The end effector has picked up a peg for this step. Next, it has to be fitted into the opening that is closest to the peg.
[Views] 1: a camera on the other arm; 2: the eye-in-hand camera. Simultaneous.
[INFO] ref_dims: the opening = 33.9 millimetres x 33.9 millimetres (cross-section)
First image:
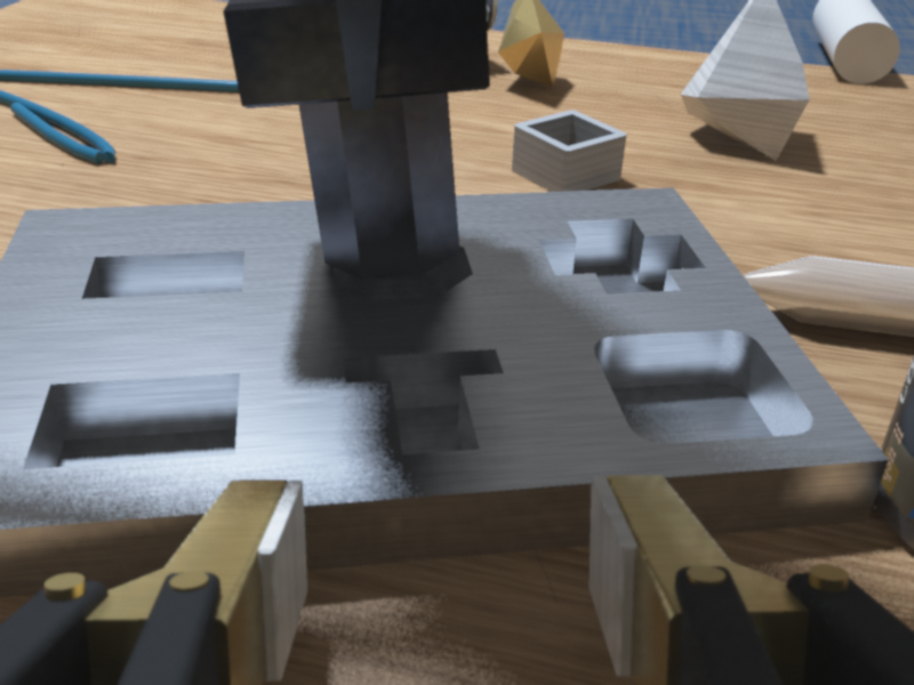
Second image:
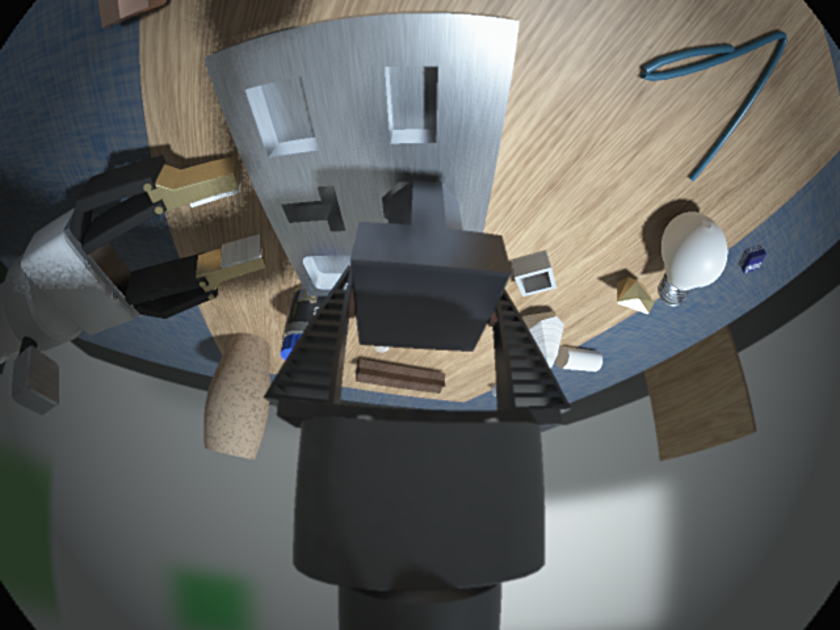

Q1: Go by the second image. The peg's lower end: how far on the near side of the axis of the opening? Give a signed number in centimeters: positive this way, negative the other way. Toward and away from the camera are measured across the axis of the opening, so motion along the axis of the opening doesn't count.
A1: +0.18
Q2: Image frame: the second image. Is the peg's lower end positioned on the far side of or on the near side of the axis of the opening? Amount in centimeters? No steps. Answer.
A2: Near side, 0.18 cm
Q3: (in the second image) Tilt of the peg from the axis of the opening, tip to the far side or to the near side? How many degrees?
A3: Far side, 6°
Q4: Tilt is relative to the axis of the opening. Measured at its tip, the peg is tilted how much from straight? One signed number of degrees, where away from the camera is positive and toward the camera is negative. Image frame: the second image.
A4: +6°
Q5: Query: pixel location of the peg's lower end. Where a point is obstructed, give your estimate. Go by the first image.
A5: (392, 244)
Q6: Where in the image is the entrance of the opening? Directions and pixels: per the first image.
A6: (401, 263)
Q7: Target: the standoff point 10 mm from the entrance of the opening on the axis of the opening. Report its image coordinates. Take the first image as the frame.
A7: (401, 227)
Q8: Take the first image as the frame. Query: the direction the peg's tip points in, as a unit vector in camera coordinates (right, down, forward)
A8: [0.07, 0.83, 0.56]
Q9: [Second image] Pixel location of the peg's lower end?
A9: (423, 208)
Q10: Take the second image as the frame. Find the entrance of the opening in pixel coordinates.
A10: (415, 207)
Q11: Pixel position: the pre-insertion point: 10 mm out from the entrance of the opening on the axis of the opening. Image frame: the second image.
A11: (414, 220)
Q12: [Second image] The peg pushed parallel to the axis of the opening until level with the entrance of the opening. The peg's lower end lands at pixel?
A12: (424, 205)
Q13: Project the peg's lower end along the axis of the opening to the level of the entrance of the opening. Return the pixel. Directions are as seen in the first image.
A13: (392, 255)
